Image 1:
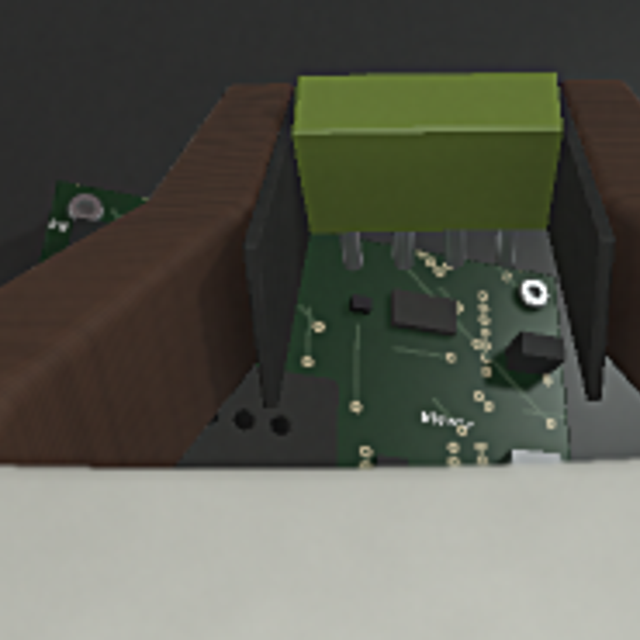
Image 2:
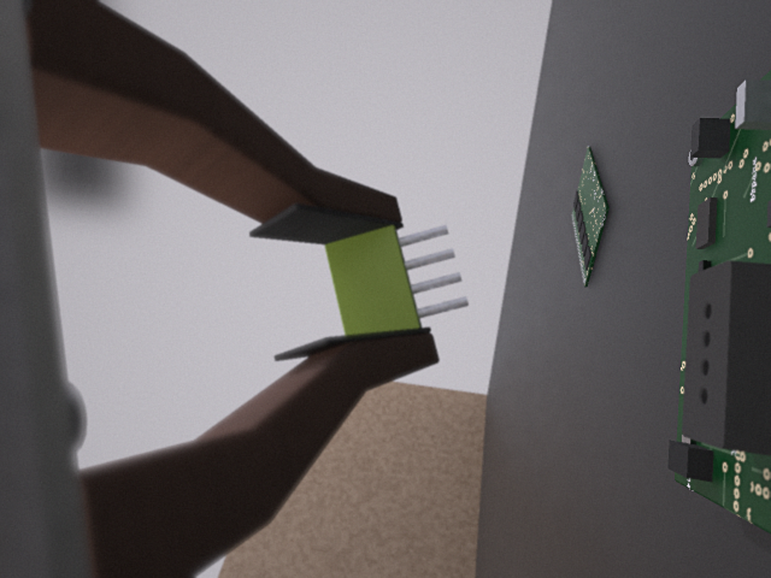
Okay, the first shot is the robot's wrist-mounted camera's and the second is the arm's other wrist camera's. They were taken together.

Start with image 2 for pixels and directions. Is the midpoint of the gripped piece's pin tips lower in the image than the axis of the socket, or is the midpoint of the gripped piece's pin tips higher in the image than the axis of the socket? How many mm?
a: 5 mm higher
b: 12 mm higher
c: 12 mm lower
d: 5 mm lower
b
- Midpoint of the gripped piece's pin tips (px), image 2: (457, 264)
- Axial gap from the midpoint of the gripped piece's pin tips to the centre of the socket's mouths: 45 mm
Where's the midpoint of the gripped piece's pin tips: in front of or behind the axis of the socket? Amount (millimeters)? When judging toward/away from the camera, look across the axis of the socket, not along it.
2 mm behind
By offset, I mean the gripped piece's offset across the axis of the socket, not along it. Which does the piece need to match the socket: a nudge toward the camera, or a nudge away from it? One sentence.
It needs a nudge toward the camera.
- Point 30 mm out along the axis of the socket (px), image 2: (531, 333)
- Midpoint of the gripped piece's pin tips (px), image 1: (429, 261)
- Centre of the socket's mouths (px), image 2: (705, 353)
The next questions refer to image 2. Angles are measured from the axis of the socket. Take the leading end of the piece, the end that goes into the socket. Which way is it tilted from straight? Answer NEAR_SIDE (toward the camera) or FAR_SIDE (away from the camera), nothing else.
FAR_SIDE
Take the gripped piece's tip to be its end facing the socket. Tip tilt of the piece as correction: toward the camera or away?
As correction, the tip should be tilted 4° toward the camera.
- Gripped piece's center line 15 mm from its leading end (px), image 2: (385, 284)
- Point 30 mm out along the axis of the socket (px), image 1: (276, 313)
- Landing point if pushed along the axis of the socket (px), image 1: (312, 427)
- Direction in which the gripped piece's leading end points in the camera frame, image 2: [0.96, -0.26, -0.13]
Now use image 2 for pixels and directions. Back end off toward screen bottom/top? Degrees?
Toward screen bottom, 21°
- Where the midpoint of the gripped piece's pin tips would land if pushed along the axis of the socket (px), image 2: (707, 287)
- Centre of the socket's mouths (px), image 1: (226, 416)
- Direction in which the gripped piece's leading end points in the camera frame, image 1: [-0.08, 0.51, 0.86]
